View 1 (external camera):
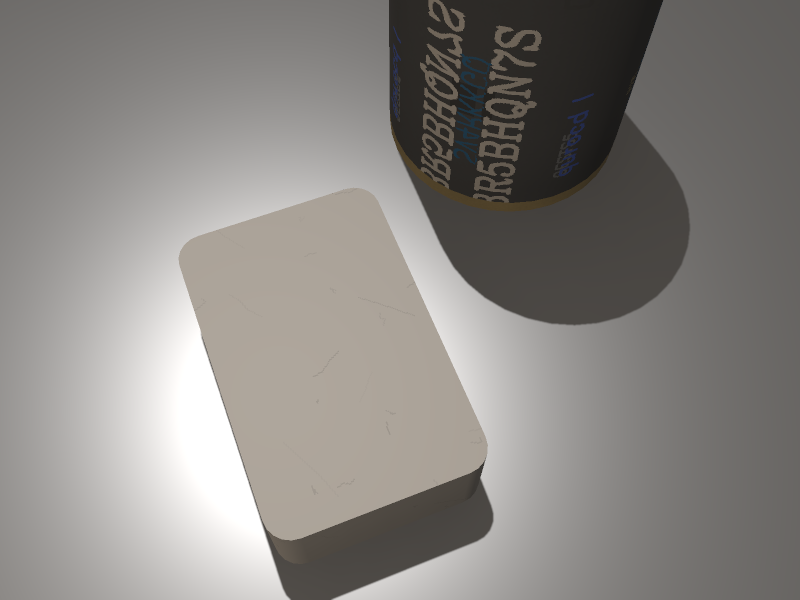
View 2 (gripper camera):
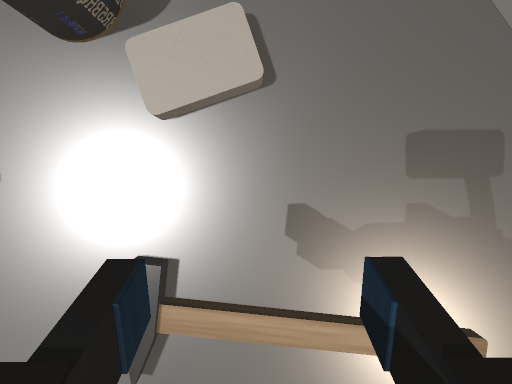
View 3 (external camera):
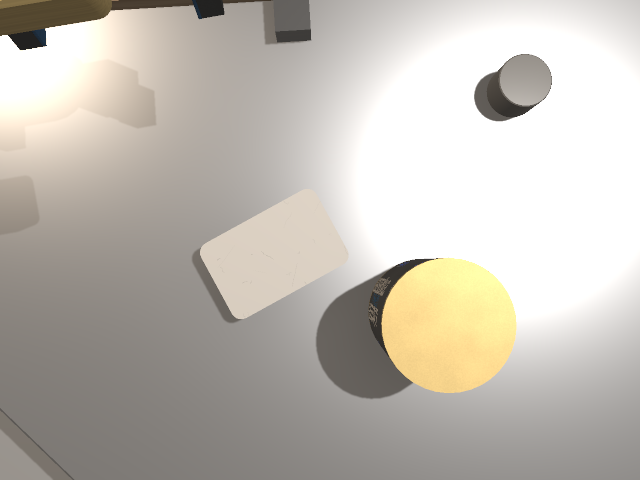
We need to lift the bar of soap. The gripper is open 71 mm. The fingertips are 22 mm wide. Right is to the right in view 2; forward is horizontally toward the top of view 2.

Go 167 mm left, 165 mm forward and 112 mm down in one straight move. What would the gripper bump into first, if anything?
The can
